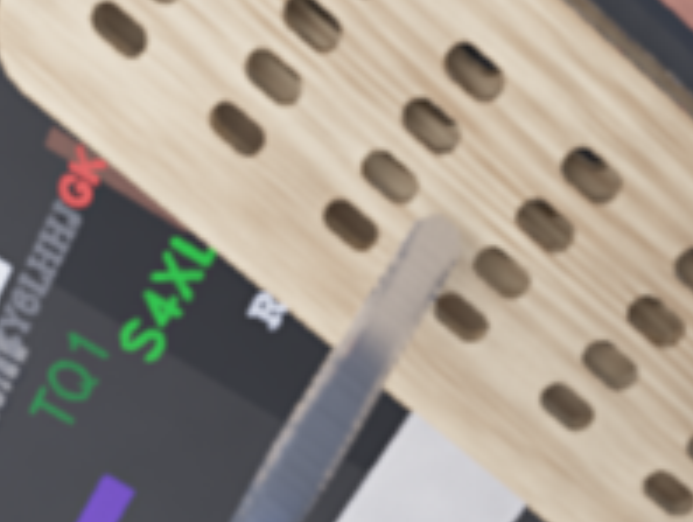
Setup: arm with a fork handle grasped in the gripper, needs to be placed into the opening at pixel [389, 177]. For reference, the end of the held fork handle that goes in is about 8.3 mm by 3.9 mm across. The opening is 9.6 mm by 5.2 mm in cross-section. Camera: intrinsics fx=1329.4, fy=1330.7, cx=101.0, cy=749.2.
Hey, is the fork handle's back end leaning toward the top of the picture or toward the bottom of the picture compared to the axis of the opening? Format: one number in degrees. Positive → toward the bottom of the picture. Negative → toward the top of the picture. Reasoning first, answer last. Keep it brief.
Leading end at [444, 226]
50 mm back along its center line: [323, 425]
If it were straight, that would be at [413, 344]
The difference has a component of 97.8 px toward the bottom of the picture
At about 7.91 px/mm, that's 97.8 / 7.91 = 12.4 mm
Its back end leans asin(12.4 / 50) = 14° that way, so its leading end points toward the top of the picture
=> 14
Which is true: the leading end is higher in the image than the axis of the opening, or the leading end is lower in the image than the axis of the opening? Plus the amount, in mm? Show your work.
Leading end at [444, 226], opening at [389, 177]
Gap along the axis ≈ 0.9 mm
Pushed straight in, it lands at [445, 224]
Its miss has a component of 43.3 px toward the bottom of the picture
Scale that way ≈ 7.19 px/mm
Offset = 43.3 / 7.19 = 6.0 mm
=> lower, 6.0 mm
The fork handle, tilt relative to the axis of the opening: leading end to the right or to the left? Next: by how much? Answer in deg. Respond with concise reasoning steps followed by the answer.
Leading end at [444, 226]
50 mm back along its center line: [323, 425]
If it were straight, that would be at [413, 344]
The difference has a component of 80.5 px to the left
At about 8.25 px/mm, that's 80.5 / 8.25 = 9.8 mm
Its back end leans asin(9.8 / 50) = 11° that way, so its leading end points to the right
=> right, 11°
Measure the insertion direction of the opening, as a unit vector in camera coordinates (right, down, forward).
[0.27, -0.58, 0.77]
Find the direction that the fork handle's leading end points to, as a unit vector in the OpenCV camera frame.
[0.45, -0.72, 0.54]
